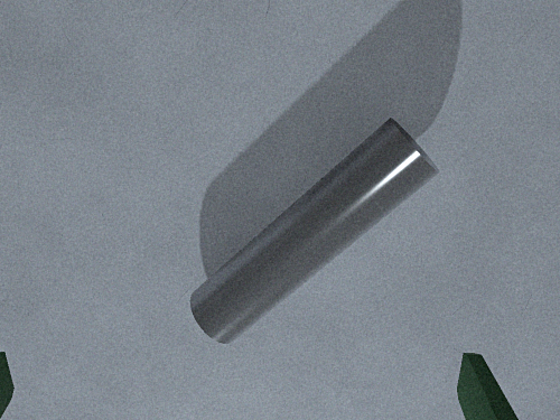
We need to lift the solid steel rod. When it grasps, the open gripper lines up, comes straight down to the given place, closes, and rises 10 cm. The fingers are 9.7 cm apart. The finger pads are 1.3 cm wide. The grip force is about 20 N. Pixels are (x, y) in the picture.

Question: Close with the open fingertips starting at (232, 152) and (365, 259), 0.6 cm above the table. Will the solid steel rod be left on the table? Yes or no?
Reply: No
